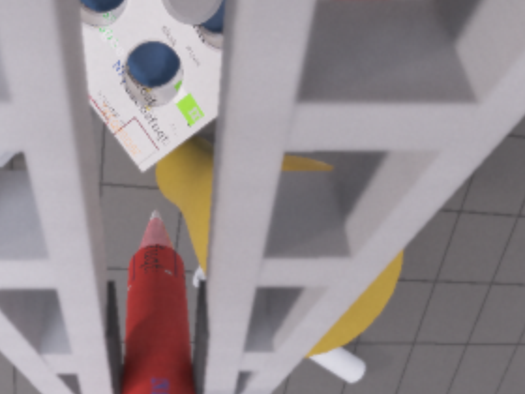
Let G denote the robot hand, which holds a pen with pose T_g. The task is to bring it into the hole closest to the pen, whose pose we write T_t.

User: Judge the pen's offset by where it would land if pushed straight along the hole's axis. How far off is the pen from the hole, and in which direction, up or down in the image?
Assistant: 1.2 mm down

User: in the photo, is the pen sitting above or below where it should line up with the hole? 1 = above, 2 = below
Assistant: 2
